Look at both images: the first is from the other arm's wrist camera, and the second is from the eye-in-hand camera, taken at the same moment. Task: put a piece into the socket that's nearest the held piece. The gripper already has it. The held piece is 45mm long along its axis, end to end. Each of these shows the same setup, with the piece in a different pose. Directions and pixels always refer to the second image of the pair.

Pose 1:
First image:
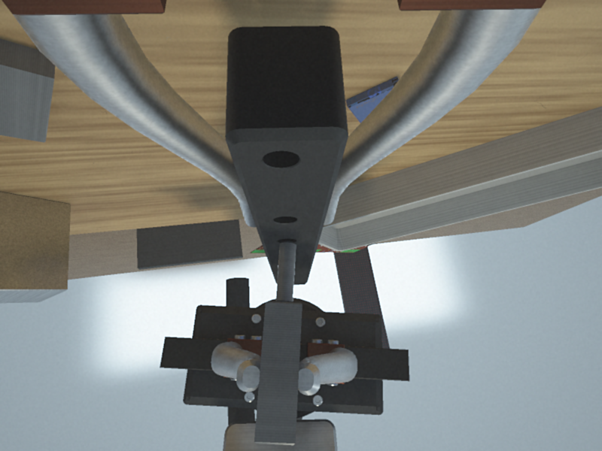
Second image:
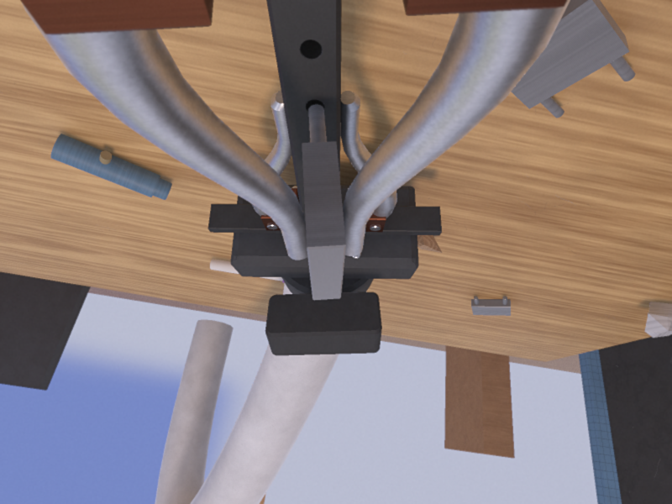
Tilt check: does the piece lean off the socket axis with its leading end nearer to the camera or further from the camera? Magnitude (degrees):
0°
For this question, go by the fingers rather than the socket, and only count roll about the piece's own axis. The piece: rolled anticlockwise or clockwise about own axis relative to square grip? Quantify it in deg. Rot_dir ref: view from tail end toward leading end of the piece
clockwise, 1°
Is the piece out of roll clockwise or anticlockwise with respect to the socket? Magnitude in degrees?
clockwise, 1°
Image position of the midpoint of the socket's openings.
(317, 140)
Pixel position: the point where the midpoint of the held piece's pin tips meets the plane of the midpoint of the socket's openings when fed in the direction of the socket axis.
(317, 140)
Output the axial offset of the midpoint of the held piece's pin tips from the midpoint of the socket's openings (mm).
0 mm

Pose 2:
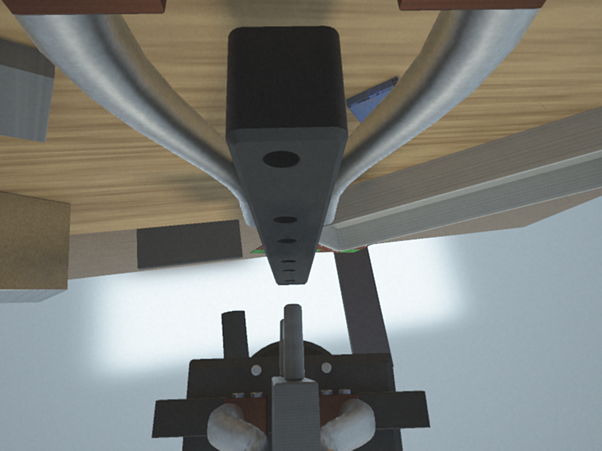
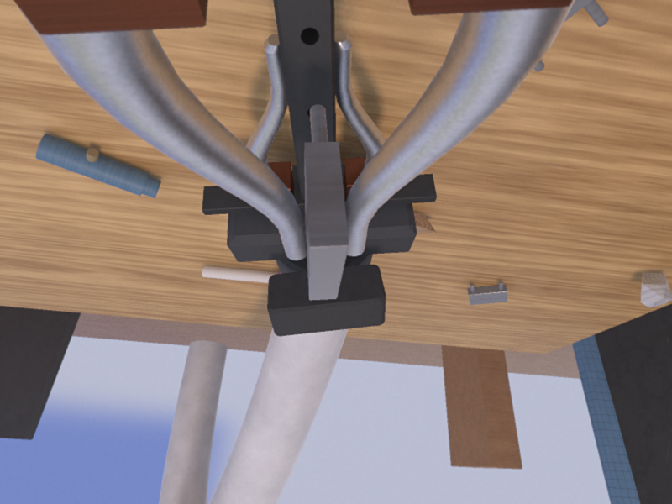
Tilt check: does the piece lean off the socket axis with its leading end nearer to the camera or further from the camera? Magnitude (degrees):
nearer, 4°
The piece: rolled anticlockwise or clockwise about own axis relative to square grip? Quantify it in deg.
clockwise, 4°
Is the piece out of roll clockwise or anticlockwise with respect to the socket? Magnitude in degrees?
clockwise, 4°
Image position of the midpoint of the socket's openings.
(312, 78)
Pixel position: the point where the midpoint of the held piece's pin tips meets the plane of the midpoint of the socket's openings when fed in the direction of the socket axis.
(314, 101)
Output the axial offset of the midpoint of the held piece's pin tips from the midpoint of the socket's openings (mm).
18 mm
